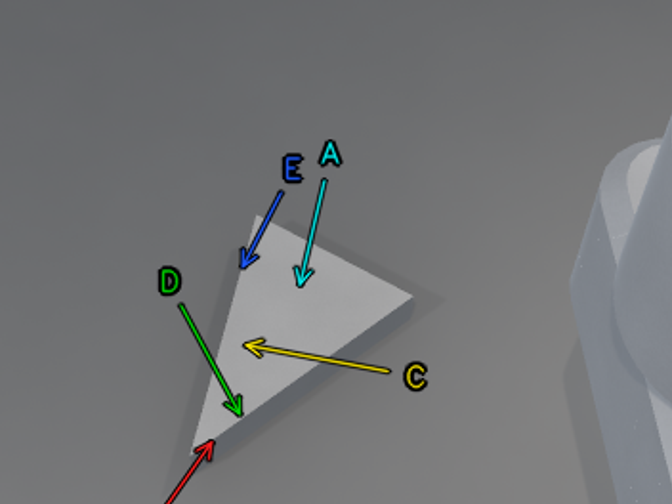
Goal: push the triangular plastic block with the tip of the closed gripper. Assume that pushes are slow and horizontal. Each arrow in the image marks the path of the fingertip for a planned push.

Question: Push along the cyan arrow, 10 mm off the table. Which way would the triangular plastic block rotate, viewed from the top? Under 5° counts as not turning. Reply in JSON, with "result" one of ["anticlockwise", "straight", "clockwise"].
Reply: {"result": "straight"}
